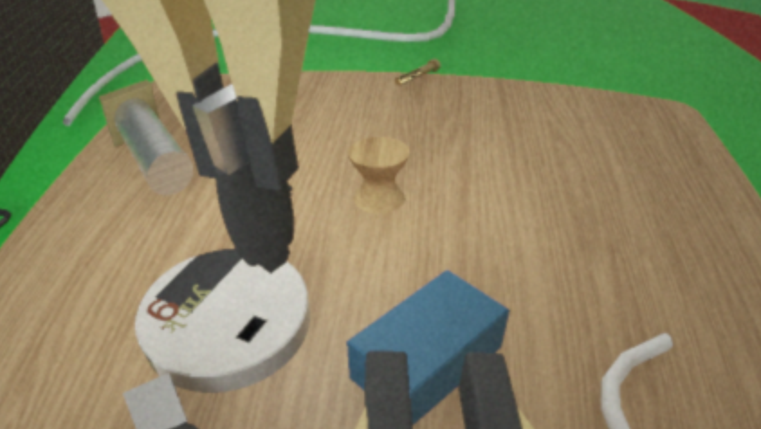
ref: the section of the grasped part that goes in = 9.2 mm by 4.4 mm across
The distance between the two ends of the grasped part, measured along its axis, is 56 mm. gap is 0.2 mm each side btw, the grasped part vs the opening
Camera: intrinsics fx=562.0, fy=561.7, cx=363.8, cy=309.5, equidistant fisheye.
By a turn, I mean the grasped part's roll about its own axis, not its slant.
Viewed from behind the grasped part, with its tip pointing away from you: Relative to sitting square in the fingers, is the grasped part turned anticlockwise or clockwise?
clockwise

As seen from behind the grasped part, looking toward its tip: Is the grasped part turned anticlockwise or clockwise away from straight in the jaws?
clockwise

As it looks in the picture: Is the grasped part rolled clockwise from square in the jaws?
yes

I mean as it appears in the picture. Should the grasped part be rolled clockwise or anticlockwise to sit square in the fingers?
anticlockwise
